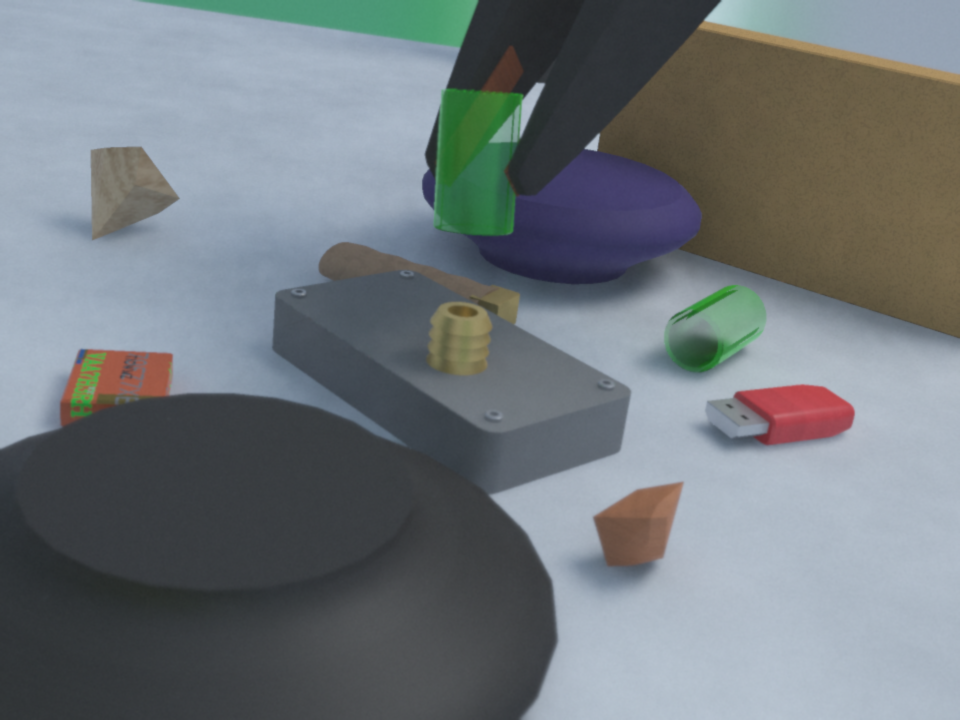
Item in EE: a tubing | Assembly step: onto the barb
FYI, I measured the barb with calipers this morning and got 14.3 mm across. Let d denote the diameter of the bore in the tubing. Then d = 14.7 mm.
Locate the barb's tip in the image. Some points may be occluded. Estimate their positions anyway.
(462, 311)
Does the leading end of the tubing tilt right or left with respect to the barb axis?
Right
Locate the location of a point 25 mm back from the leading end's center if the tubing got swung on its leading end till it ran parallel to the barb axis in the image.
(486, 118)
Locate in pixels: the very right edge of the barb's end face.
(487, 314)
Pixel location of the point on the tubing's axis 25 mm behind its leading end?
(480, 115)
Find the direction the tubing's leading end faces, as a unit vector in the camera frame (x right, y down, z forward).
[-0.07, 0.97, 0.23]
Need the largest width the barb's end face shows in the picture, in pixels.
49 px
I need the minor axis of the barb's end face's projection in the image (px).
18 px
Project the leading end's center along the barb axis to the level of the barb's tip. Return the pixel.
(463, 311)
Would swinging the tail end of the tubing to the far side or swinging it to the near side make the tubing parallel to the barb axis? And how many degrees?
Near side, 10°
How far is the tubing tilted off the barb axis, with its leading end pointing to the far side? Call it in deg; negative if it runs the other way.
-10
